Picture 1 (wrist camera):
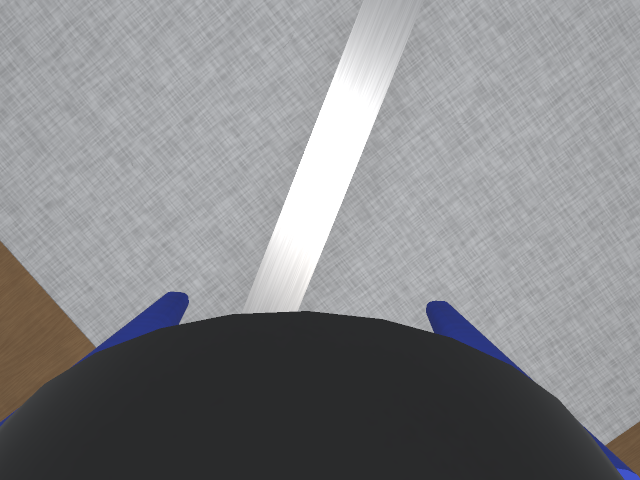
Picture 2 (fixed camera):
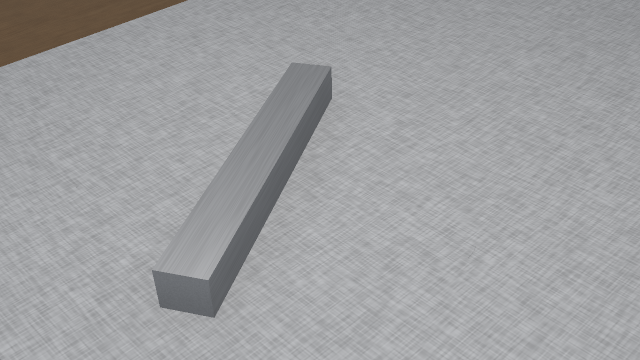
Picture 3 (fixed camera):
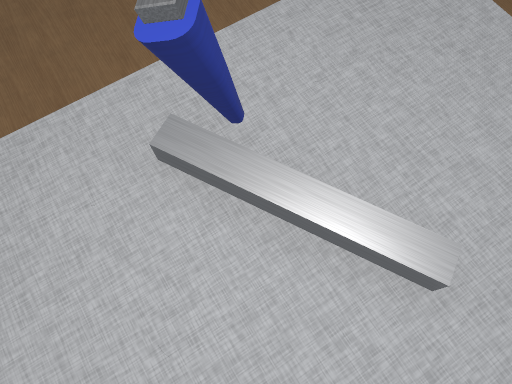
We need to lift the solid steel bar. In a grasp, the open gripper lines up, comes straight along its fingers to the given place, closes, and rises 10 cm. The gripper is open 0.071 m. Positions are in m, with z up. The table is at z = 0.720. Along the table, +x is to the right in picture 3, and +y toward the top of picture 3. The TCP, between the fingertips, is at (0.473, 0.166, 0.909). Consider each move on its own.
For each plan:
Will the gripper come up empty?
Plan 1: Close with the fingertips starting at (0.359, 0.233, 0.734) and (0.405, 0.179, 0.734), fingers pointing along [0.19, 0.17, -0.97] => Yes.
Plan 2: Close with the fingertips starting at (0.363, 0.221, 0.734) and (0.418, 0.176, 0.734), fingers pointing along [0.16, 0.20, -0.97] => Yes.
